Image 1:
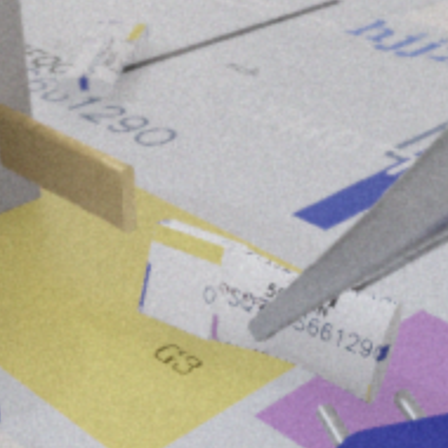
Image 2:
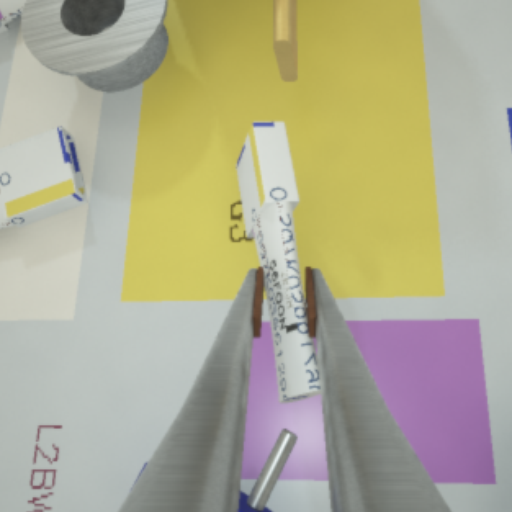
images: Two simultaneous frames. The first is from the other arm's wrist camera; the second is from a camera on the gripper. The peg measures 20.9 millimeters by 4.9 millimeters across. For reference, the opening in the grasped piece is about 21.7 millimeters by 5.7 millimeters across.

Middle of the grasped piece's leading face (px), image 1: (156, 265)
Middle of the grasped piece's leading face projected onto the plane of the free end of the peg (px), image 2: (259, 81)
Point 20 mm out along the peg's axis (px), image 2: (286, 126)
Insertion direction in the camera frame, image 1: [-0.70, -0.42, 0.57]
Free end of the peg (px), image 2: (285, 62)
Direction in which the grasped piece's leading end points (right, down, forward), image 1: [-0.81, -0.34, 0.48]
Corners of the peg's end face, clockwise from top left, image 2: (271, 41), (290, 39), (298, 81), (282, 82)
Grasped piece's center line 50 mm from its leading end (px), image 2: (288, 319)
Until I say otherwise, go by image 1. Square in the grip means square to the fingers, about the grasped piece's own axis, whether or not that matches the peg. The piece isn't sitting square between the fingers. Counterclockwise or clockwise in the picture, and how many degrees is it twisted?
Clockwise, 14°
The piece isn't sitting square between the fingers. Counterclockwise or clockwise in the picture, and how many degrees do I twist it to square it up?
Counterclockwise, 14°
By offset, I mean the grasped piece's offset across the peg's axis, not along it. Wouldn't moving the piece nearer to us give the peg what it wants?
No
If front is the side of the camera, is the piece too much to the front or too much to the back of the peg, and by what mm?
Too much to the front, 1 mm.
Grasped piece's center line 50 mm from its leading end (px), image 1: (317, 327)
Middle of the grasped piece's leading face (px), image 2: (258, 144)
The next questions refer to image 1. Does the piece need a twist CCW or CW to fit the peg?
It needs a 22° twist CCW.
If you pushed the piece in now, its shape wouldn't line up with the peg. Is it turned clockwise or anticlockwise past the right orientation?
It's turned clockwise past it.
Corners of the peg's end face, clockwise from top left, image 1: (120, 169), (134, 163), (137, 229), (124, 235)
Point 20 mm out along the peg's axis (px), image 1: (178, 225)
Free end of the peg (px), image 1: (129, 200)
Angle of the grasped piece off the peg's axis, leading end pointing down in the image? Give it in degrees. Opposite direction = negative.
7
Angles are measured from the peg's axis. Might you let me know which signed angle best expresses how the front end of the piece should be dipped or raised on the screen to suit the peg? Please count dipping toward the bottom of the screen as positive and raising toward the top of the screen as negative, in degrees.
-7°
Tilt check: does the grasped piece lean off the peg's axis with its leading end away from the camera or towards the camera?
Towards
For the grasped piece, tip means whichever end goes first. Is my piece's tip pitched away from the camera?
No.
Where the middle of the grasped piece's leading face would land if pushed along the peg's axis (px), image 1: (106, 238)
